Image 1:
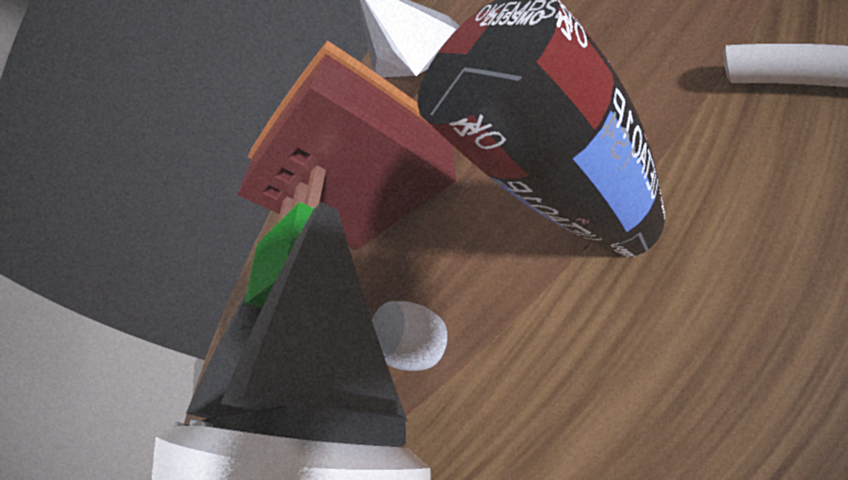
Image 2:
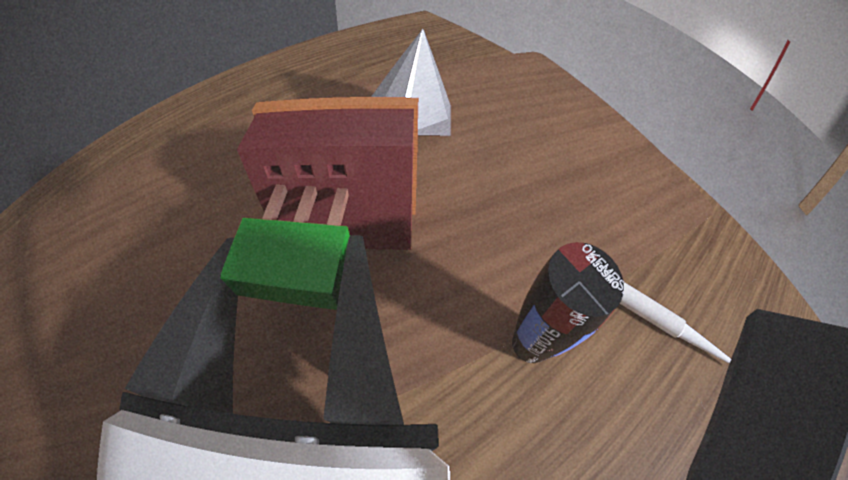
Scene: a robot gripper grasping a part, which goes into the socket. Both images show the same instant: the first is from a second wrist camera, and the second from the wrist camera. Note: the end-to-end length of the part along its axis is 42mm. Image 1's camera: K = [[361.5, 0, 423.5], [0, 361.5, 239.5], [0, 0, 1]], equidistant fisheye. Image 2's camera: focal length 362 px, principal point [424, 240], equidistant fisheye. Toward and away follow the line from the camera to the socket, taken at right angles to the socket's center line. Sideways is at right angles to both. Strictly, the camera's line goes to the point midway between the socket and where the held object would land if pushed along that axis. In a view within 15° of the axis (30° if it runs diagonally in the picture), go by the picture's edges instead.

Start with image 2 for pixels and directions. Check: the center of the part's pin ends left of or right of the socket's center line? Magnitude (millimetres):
Right, 4.3 mm

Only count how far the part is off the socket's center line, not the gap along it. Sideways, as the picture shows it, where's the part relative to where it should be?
Too far right

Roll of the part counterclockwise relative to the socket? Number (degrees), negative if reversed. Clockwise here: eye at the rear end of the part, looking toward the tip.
0

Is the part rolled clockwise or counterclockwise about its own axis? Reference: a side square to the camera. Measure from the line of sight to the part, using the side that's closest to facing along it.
Counterclockwise

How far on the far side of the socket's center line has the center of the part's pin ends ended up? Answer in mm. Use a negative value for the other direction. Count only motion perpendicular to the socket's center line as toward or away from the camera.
5.7

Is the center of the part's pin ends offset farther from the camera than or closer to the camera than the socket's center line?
Farther

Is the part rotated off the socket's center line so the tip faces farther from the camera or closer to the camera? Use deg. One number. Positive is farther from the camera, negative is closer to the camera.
-4

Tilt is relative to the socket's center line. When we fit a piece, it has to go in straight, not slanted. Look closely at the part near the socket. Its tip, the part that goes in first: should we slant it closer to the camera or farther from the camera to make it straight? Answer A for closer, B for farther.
B

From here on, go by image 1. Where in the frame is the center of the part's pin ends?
[302, 186]

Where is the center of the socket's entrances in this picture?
[285, 175]

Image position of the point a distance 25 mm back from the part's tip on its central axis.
[289, 248]

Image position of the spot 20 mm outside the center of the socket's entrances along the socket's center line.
[272, 220]

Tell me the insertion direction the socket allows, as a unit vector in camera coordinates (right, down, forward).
[-0.01, -0.83, 0.55]

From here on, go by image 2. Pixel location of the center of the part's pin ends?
[311, 189]

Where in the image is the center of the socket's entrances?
[304, 171]

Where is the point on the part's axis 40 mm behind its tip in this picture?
[280, 289]

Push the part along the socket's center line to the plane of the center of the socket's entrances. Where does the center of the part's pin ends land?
[312, 185]

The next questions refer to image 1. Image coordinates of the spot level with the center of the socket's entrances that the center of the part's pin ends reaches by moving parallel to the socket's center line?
[303, 181]
